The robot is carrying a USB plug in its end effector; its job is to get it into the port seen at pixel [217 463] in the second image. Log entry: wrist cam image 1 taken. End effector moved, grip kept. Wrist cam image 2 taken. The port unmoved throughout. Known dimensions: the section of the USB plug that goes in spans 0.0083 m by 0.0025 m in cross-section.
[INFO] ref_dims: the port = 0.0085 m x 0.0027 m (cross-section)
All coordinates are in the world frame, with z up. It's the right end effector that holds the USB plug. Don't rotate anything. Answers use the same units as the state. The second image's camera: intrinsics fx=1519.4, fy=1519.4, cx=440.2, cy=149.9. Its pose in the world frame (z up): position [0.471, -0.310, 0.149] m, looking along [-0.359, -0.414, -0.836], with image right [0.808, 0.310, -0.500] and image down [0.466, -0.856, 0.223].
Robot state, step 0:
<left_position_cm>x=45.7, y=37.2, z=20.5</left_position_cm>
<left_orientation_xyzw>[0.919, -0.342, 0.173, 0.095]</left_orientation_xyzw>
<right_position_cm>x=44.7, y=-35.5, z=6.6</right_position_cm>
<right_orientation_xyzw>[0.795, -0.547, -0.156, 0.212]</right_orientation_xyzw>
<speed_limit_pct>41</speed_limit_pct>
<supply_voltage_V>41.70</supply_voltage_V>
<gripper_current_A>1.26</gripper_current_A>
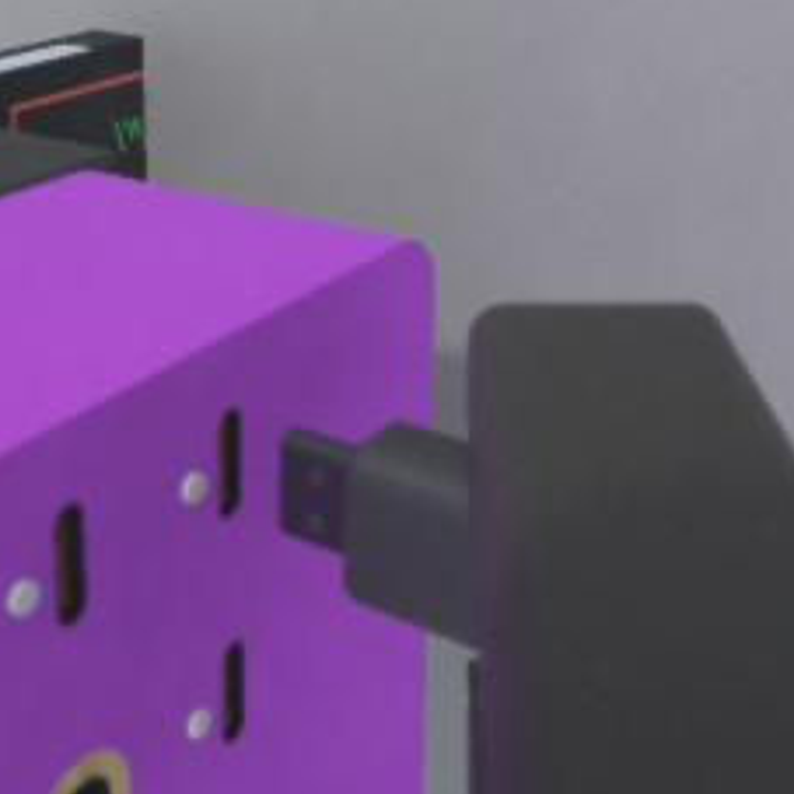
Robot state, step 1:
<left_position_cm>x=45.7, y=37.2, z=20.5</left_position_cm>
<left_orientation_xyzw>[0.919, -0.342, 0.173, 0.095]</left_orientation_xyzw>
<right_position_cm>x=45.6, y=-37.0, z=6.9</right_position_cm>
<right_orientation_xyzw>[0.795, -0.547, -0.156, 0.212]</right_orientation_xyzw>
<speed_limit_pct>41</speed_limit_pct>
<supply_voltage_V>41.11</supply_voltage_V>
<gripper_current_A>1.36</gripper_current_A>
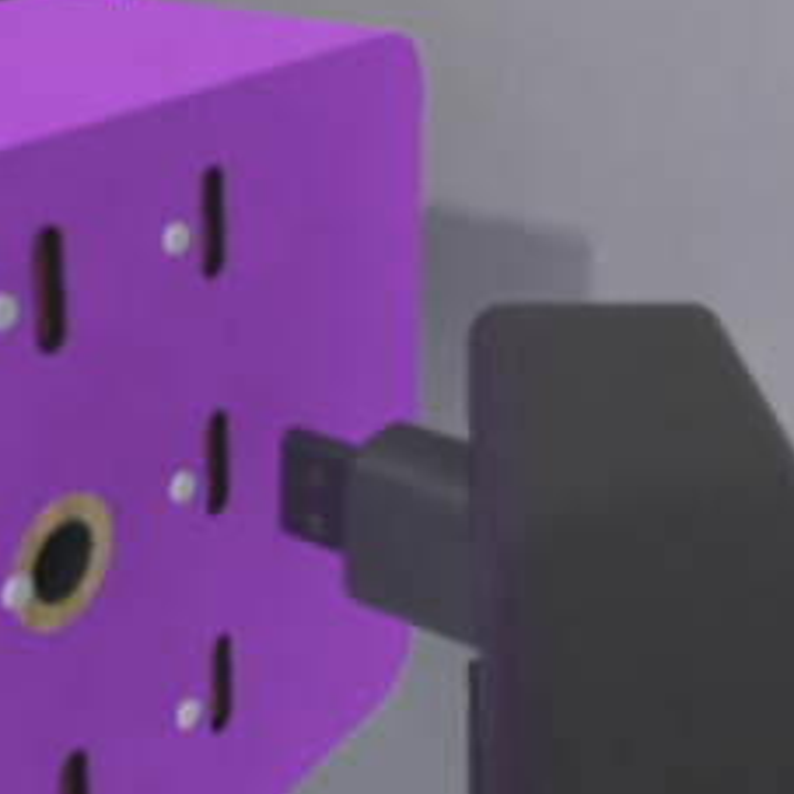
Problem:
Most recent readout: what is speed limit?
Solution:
41%
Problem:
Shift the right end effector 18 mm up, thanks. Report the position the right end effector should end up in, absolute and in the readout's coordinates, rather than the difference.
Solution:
x=45.6, y=-37.0, z=8.7
